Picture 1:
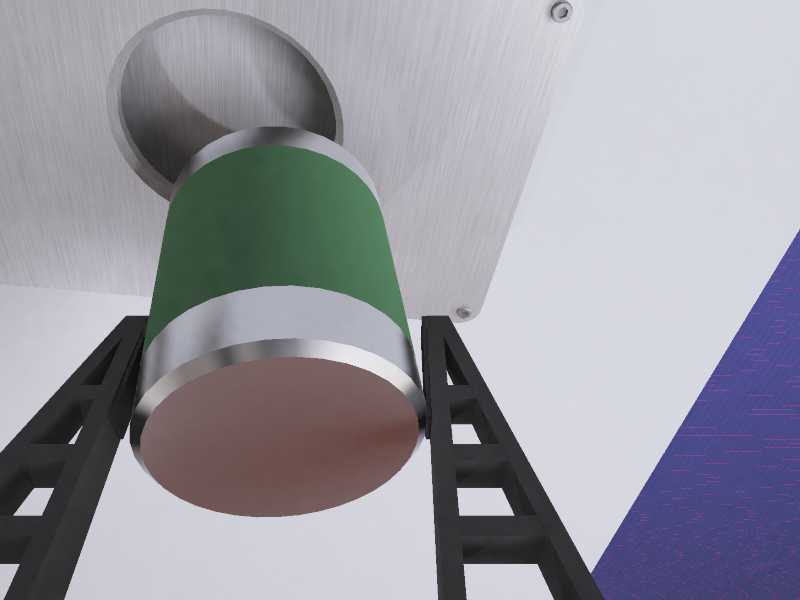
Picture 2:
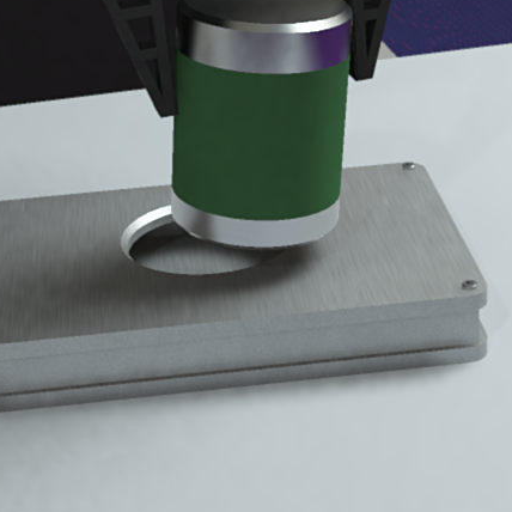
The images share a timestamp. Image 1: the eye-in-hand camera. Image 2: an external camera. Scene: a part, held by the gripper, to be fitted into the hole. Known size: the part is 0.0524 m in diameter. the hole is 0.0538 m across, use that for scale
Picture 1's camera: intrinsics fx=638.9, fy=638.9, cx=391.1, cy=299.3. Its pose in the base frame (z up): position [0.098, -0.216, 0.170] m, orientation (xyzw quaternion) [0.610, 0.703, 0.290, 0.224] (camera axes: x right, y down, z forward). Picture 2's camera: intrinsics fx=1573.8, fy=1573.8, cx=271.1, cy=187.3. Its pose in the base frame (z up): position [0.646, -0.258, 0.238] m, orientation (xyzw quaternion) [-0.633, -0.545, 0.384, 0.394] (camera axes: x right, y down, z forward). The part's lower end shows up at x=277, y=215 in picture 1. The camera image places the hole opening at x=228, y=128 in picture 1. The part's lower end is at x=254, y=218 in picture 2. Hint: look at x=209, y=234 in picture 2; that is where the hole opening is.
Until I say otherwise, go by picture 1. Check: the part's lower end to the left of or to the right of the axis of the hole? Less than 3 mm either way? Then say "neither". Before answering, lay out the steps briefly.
Leading end at x=277, y=215, hole at x=228, y=128
Gap along the axis ≈ 11.7 mm
Pushed straight in, it lands at x=281, y=190
Its miss has a component of 65.5 px to the right
Scale that way ≈ 3.97 px/mm
Offset = 65.5 / 3.97 = 16.5 mm
=> right

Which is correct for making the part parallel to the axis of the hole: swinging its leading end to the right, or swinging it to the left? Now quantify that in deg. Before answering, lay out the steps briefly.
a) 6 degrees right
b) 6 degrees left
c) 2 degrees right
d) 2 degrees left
Leading end at x=277, y=215
50 mm back along its center line: x=282, y=362
If it were straight, that would be at x=255, y=362
The difference has a component of 26.3 px to the right
At about 5.06 px/mm, that's 26.3 / 5.06 = 5.2 mm
Its back end leans asin(5.2 / 50) = 6° that way, so its leading end points to the left
=> a

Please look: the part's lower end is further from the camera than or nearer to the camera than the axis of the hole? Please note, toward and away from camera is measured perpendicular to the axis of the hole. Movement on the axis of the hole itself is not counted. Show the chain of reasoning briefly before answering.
Picture 1: leading end at x=277, y=215, hole at x=228, y=128
Picture 2: leading end at x=254, y=218, hole at x=209, y=234
Let g be the gap along the axis, d the offset away from picture 1's camera, and s the offset to the right in picture 1
s ≈ 16.5 mm
In picture 1 it looks 16.4 mm out along the axis: 0.5 g + 0.86 d - 0.08 s = 16.4
In picture 2 it looks 4.0 mm out along the axis: 0.91 g - 0.42 d - 0.05 s = 4.0
Solving: g = 11.7 mm, d = 13.8 mm
=> further

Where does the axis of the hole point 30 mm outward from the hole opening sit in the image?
x=207, y=196

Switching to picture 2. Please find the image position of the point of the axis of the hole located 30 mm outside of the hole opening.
x=202, y=149

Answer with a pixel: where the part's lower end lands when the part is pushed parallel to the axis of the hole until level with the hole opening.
x=256, y=251
